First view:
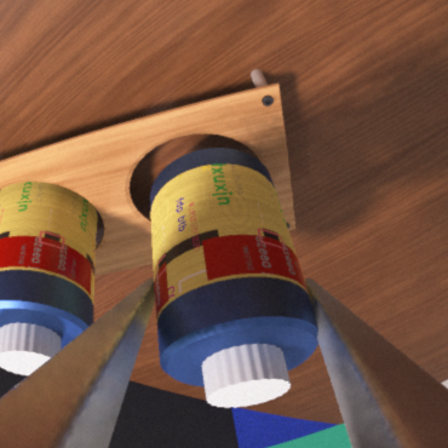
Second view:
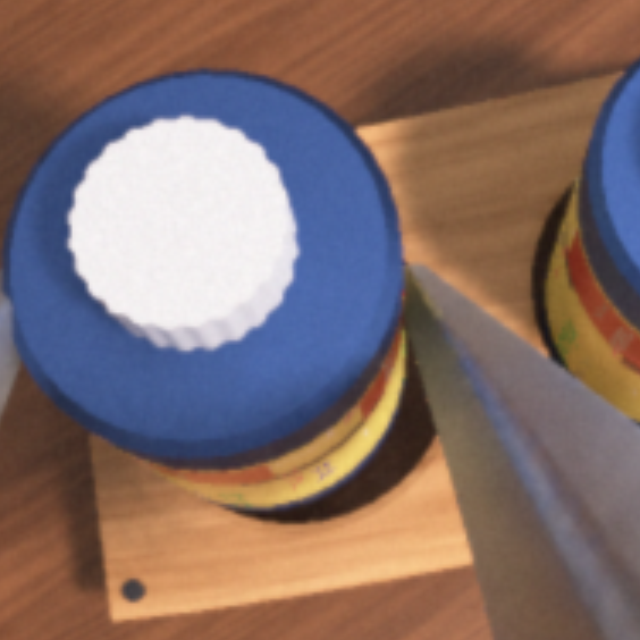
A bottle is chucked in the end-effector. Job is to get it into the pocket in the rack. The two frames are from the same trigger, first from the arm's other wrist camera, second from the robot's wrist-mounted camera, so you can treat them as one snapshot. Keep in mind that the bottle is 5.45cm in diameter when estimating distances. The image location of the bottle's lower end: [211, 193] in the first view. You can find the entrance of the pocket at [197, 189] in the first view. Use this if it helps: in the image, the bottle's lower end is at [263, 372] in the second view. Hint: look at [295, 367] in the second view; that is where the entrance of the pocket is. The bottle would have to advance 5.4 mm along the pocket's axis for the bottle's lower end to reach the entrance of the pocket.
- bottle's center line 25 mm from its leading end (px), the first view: [219, 236]
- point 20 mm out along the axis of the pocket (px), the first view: [203, 222]
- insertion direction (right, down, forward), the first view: [-0.16, -0.71, 0.68]
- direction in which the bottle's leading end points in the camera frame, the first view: [-0.16, -0.70, 0.70]
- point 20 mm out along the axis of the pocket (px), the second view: [284, 343]
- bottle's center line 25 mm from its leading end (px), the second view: [246, 343]
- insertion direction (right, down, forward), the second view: [0.24, 0.40, 0.88]
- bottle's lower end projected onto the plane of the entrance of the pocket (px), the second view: [266, 377]
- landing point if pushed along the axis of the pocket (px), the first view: [210, 184]
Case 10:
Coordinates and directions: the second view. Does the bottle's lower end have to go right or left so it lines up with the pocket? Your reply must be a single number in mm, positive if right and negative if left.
5.8
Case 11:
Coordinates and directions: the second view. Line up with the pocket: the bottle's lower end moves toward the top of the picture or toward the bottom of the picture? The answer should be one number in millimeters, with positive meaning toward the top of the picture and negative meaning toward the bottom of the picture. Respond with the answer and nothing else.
1.8
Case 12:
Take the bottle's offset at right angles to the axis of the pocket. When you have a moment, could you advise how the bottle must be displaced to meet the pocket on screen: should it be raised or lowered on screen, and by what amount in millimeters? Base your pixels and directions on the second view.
Raised, 1.8 mm
